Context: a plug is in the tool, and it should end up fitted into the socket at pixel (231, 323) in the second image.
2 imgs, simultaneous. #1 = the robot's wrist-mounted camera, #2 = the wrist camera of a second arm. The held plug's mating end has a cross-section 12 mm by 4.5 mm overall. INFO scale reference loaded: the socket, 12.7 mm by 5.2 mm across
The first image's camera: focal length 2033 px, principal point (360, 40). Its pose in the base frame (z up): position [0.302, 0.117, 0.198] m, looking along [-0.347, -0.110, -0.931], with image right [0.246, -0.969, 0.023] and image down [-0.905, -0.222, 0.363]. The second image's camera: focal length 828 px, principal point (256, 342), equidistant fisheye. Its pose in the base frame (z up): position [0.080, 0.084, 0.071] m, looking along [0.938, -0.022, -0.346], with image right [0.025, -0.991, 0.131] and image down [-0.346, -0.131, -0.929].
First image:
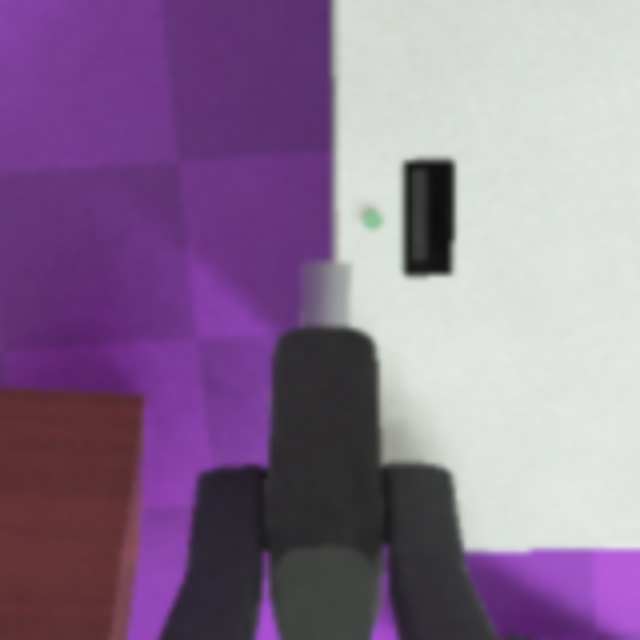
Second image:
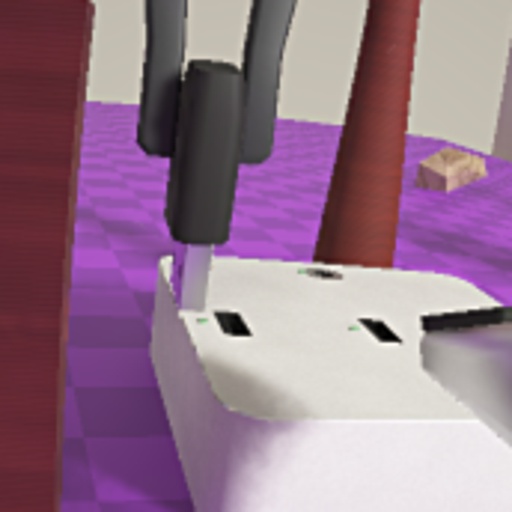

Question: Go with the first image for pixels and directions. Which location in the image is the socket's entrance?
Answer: (428, 218)

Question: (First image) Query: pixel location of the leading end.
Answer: (327, 313)

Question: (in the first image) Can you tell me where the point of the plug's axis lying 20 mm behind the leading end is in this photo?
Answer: (325, 450)

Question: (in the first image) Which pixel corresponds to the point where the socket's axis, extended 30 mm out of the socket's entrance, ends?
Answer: (448, 380)

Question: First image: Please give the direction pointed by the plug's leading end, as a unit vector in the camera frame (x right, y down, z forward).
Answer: [-0.01, -0.47, 0.88]

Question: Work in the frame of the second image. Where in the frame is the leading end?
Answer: (186, 296)

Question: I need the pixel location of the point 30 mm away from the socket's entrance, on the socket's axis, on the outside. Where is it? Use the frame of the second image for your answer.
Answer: (253, 158)

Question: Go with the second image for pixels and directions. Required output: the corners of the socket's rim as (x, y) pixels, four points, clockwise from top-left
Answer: (211, 310), (238, 312), (253, 336), (224, 335)

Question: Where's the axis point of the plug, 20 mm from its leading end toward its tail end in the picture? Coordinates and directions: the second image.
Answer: (200, 182)

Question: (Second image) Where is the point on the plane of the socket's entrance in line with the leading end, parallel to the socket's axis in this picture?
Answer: (182, 333)

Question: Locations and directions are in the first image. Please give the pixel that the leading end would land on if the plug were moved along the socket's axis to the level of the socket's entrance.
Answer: (326, 280)

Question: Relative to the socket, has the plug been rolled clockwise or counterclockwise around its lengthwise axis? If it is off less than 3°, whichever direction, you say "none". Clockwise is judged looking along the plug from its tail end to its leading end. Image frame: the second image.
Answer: none

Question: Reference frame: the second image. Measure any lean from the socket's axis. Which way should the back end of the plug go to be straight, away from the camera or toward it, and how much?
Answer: Away from the camera, 6.6 degrees.

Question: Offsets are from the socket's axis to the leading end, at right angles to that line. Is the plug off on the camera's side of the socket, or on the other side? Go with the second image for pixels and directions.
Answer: the camera's side

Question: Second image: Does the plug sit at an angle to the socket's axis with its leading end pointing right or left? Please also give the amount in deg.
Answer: 0.6° left

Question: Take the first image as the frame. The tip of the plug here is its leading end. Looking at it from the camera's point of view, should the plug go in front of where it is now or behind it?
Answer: front

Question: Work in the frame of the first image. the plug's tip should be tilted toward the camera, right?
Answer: no

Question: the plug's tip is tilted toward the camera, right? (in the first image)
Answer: yes

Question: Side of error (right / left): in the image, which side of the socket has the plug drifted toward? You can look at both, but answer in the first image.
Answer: Left

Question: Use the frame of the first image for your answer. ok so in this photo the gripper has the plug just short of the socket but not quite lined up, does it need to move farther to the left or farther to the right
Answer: farther to the right
